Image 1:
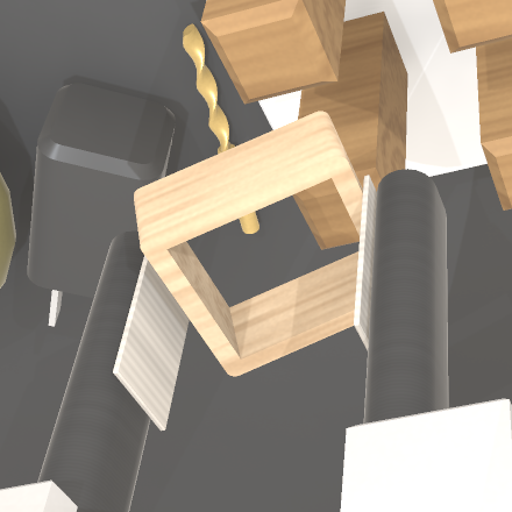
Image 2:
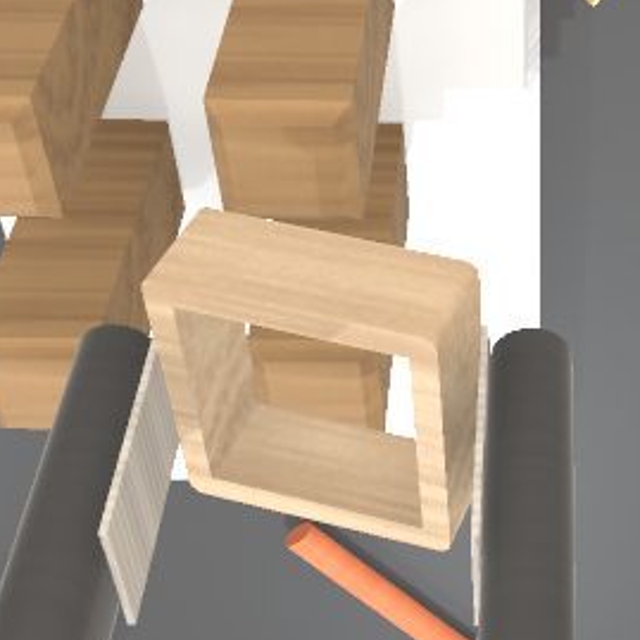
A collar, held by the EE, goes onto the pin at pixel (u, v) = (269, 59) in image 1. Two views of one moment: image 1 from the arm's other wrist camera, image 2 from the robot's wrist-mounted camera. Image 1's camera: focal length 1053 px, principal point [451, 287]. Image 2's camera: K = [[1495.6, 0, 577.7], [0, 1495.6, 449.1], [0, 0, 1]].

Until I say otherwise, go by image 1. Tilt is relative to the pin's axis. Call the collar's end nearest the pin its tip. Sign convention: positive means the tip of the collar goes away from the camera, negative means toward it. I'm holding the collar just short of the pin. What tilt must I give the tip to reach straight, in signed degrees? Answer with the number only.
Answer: -9
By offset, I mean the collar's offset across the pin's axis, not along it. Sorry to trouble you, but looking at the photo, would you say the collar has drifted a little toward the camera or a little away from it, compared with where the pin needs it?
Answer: away
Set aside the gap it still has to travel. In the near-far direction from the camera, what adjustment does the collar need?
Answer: Move it nearer the camera.
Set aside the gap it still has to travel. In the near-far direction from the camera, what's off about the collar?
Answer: It's too far from the camera.
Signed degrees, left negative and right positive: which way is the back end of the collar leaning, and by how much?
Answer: +14°
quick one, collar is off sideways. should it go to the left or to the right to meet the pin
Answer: to the left
